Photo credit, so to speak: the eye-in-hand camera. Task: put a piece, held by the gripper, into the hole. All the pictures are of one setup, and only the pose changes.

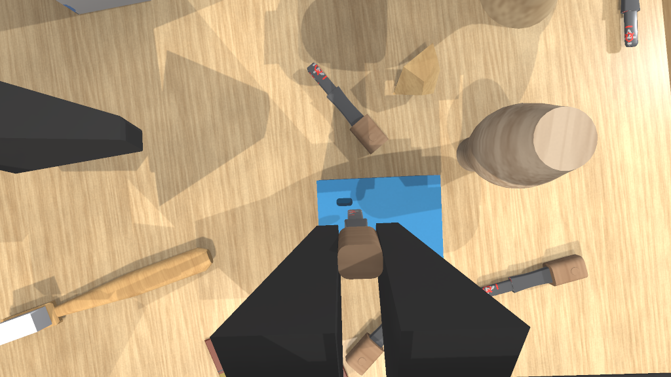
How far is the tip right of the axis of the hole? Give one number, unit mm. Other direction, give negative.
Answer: 3.6
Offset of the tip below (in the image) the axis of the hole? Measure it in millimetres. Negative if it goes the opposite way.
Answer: 3.2
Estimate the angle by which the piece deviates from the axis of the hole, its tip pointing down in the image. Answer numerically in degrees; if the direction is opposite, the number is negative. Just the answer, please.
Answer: -9
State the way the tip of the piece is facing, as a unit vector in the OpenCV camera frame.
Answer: [0.02, -0.18, 0.98]

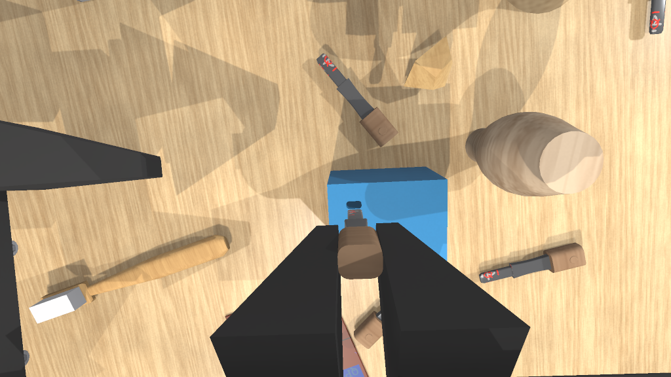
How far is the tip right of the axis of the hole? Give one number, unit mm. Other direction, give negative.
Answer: 0.0
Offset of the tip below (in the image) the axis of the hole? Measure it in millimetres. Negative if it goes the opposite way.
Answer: 0.0
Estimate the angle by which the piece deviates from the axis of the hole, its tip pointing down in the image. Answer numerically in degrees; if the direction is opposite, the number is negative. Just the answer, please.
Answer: 0
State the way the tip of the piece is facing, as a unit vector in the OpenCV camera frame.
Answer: [0.02, -0.18, 0.98]

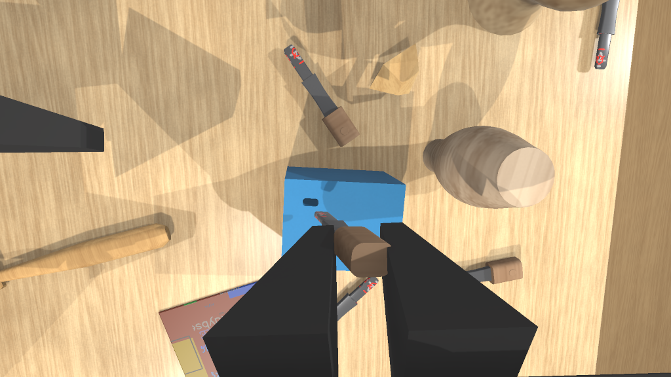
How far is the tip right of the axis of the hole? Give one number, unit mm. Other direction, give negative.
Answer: 3.3
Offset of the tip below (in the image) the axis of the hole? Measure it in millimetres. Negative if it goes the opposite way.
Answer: 2.6
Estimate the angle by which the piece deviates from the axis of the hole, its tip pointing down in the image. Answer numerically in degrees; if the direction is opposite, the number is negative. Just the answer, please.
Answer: 0
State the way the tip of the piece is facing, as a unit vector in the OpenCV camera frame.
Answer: [-0.29, -0.16, 0.94]

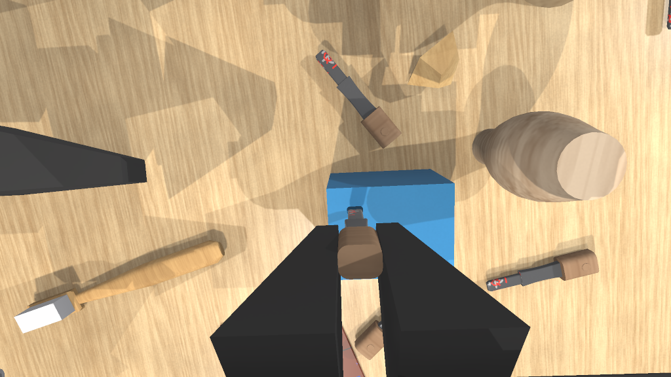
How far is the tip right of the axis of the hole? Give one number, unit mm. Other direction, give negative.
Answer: 0.0
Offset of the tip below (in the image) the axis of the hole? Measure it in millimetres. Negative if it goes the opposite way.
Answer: 0.0
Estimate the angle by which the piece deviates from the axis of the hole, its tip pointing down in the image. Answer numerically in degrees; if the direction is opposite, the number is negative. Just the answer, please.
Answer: 0
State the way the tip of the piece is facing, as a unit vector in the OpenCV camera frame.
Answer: [0.03, -0.18, 0.98]

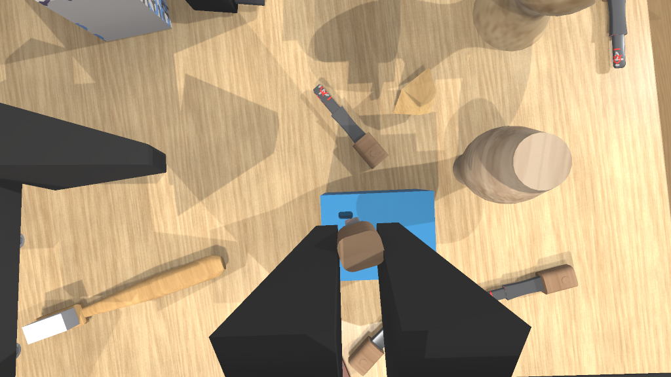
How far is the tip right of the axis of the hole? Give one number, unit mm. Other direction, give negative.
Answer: 2.4
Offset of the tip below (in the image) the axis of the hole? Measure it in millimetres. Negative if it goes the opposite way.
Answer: 0.5
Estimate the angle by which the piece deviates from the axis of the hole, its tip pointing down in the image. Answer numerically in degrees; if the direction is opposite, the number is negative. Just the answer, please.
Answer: -2
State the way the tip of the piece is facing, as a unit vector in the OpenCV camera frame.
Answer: [0.00, -0.06, 1.00]

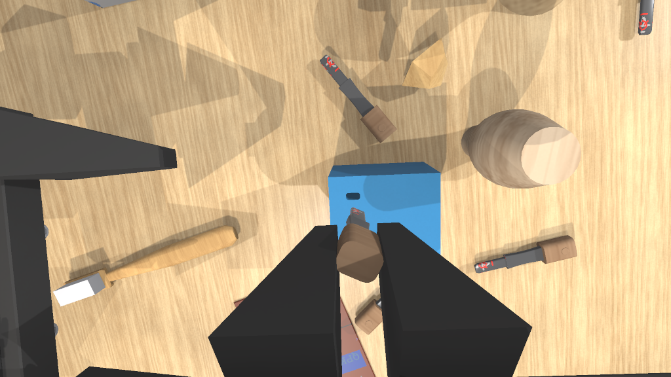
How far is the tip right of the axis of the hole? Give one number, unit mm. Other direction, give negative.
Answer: 1.7
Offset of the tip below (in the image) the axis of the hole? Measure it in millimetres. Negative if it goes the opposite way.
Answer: 1.0
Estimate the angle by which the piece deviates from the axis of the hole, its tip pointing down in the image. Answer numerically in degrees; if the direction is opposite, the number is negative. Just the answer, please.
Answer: 0
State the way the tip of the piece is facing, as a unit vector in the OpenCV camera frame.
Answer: [0.05, -0.18, 0.98]

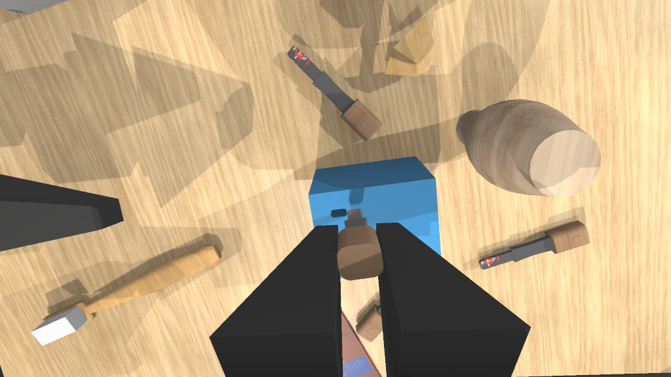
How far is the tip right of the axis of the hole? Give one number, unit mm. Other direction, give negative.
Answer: 5.8
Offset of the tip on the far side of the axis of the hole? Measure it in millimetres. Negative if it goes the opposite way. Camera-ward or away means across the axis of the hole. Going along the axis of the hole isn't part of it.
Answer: -1.4
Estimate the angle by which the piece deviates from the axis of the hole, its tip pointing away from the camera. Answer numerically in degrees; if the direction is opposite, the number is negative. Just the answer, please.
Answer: 6
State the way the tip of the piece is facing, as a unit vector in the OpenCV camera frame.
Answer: [0.02, -0.18, 0.98]
